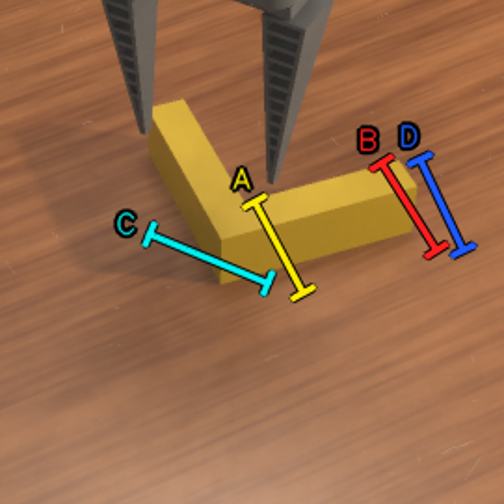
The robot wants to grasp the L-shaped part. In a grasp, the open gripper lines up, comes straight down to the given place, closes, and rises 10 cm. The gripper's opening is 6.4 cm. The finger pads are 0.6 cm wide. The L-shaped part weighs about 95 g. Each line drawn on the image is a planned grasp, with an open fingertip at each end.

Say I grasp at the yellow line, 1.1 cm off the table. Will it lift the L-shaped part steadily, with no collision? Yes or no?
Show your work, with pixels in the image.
Open fingertips: (254, 201) and (303, 292)
Way in: clear.
The fingers overlap it by 1.9 cm from their tips.
Width at the pads: 1.9 cm
Once gripped, the pads press on it head-on.
Weight: about 95 g
Center of mass: (258, 201), 2.2 cm horizontally from the middle of where it's gripped
The pads can hold that.
Answer: Yes
